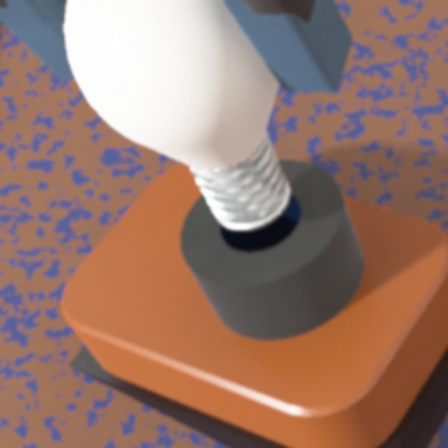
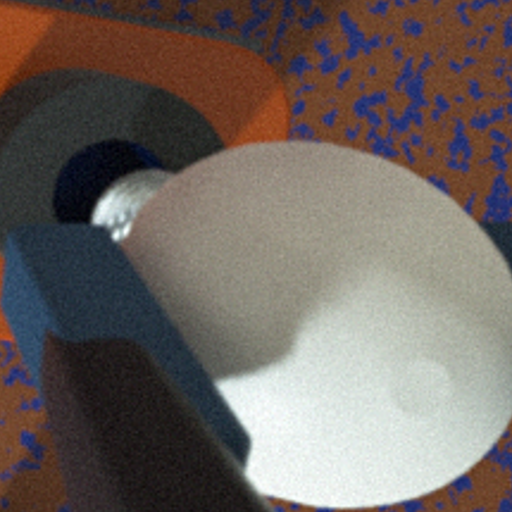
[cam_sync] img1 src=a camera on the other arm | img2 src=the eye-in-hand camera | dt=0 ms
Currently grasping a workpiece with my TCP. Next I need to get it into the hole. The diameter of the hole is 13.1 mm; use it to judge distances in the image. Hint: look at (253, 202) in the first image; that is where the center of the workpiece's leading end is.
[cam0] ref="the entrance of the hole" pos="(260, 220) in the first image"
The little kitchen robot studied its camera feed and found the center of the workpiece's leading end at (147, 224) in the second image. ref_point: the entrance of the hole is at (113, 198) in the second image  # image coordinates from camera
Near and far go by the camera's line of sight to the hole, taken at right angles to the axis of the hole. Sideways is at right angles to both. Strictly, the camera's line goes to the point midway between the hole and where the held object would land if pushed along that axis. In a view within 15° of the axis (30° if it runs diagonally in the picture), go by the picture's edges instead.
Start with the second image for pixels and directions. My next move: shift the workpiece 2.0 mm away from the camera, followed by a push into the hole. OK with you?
Not yet. That move goes the wrong way. Move the workpiece 2.0 mm toward the camera. Then push it straight in.
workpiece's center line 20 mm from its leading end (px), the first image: (200, 91)
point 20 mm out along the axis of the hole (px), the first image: (211, 116)
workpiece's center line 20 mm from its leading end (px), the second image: (248, 285)
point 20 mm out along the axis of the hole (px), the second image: (200, 250)
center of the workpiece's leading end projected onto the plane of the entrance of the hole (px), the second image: (126, 211)
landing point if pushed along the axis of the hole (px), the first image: (265, 228)
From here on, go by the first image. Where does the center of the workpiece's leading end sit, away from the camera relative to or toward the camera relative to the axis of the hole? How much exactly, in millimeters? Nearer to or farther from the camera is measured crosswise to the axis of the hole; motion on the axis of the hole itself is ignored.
2.0 mm toward
